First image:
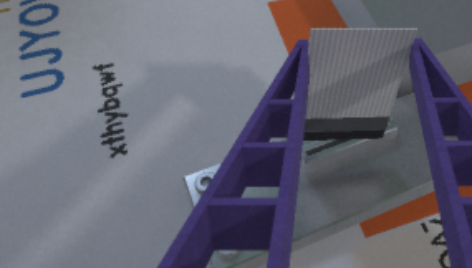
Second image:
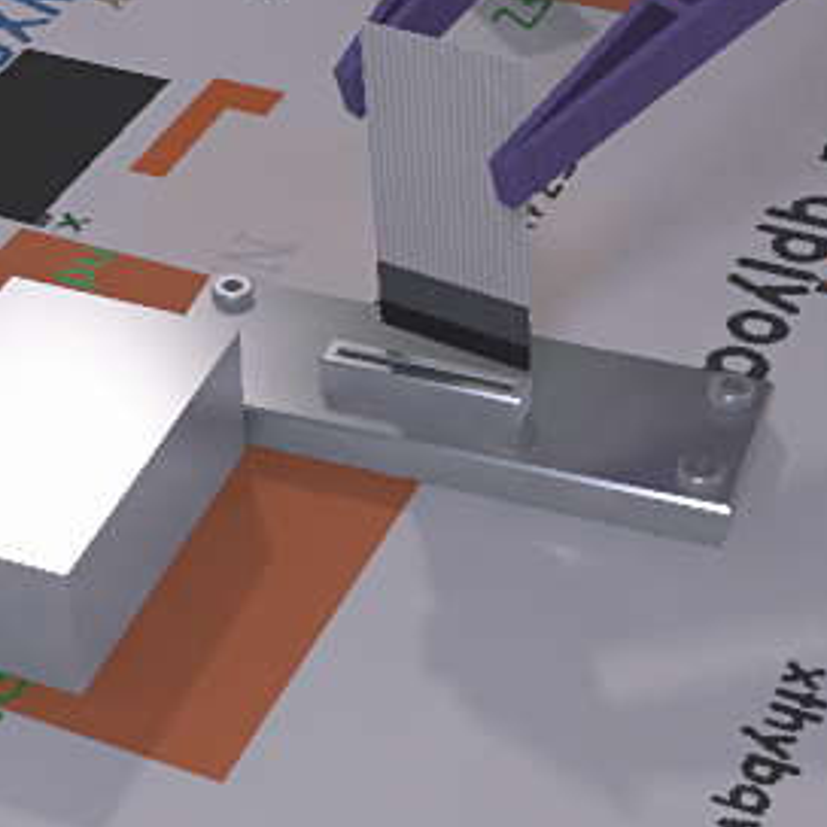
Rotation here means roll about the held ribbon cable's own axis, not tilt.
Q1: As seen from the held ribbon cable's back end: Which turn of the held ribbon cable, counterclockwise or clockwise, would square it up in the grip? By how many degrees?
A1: Clockwise, 8°
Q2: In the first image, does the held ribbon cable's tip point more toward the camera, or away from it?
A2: Away
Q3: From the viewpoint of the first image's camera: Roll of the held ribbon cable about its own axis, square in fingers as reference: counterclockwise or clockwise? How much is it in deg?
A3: Counterclockwise, 8°
